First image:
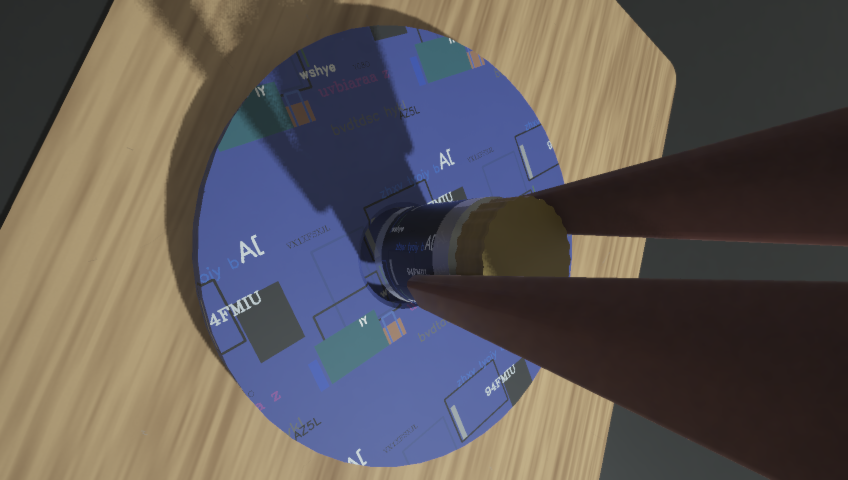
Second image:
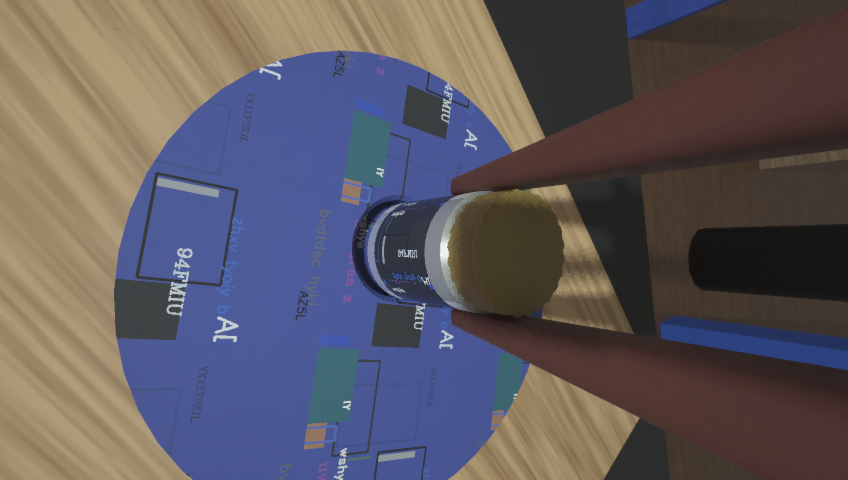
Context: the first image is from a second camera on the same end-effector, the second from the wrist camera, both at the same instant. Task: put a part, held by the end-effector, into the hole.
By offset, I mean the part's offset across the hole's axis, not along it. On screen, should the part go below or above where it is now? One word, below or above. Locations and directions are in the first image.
below
